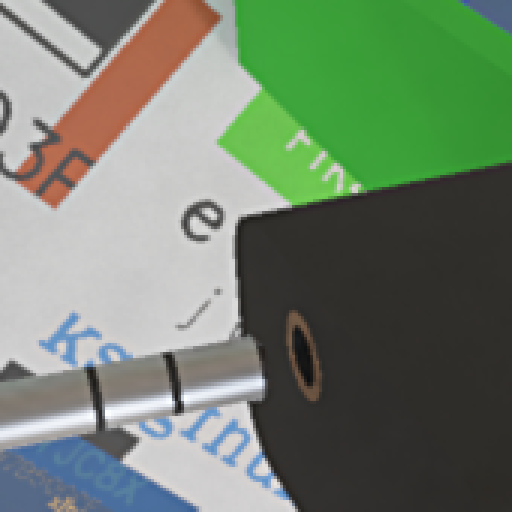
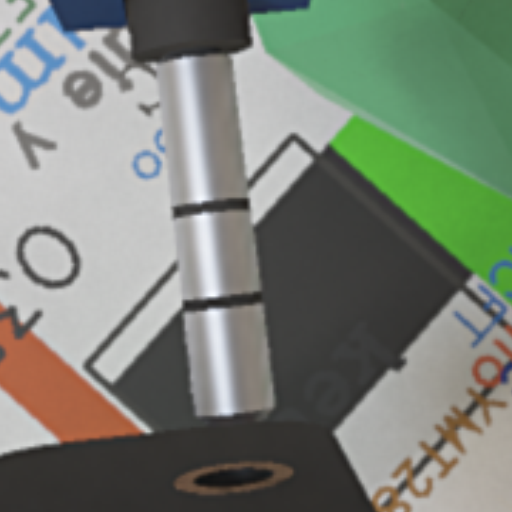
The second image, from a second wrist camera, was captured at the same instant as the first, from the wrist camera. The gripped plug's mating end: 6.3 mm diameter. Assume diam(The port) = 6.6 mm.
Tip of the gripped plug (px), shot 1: [264, 365]
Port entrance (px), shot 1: [303, 356]
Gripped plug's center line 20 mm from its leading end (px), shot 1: [64, 404]
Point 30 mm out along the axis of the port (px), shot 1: [10, 427]
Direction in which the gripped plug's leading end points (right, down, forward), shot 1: [0.95, -0.18, 0.27]
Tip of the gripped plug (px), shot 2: [236, 422]
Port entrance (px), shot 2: [233, 477]
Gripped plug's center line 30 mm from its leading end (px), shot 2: [192, 52]
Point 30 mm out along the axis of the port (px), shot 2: [194, 104]
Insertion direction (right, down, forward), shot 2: [0.10, 0.99, -0.04]
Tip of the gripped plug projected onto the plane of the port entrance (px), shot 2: [242, 479]
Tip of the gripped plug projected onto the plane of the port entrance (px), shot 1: [306, 355]

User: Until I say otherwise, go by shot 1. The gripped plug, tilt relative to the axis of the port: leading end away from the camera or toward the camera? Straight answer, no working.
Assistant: Toward

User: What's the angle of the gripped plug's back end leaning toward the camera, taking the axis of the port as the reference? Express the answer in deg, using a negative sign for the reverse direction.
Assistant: -5

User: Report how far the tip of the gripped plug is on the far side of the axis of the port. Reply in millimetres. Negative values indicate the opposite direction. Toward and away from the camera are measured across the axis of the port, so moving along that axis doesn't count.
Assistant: -1

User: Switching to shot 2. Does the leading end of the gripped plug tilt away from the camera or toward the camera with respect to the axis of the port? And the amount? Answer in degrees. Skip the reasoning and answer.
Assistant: Toward, 6°

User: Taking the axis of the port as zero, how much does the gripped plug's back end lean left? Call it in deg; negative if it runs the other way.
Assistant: +1

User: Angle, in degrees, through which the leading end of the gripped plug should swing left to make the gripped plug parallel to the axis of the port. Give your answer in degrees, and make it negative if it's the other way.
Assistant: +1
